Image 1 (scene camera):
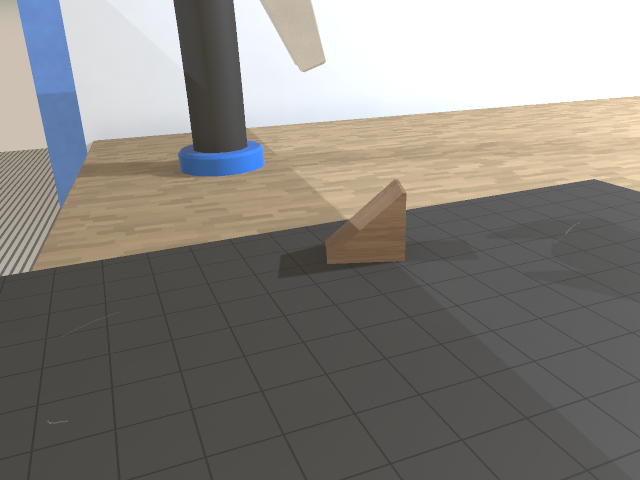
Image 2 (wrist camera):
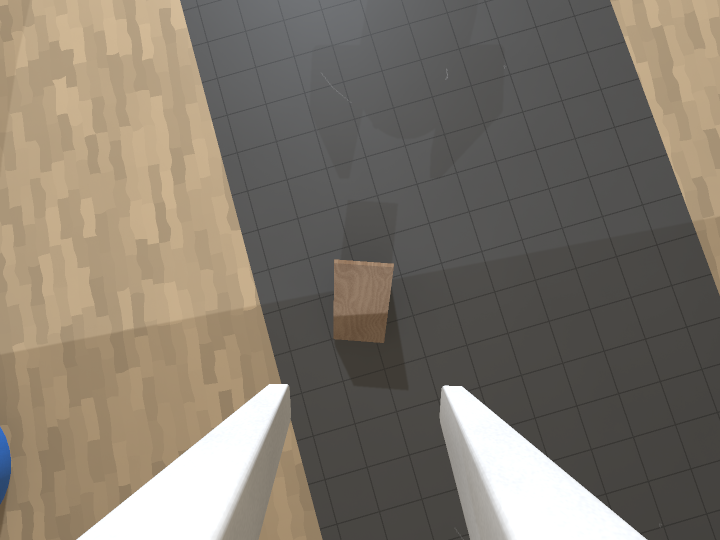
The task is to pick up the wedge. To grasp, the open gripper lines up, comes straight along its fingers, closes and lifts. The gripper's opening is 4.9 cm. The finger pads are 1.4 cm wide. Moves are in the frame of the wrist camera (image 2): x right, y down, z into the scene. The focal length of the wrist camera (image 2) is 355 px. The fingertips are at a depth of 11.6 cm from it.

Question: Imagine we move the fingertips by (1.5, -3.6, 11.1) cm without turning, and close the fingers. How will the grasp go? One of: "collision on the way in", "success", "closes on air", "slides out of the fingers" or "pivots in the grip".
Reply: collision on the way in

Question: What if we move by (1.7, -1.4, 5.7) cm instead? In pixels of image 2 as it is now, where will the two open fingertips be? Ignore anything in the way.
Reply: (348, 329) and (449, 330)

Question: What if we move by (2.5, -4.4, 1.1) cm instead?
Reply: (366, 266) and (503, 267)

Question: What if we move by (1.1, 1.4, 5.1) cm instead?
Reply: (334, 391) and (438, 392)

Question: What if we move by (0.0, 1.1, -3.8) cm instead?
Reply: (256, 514) and (479, 518)
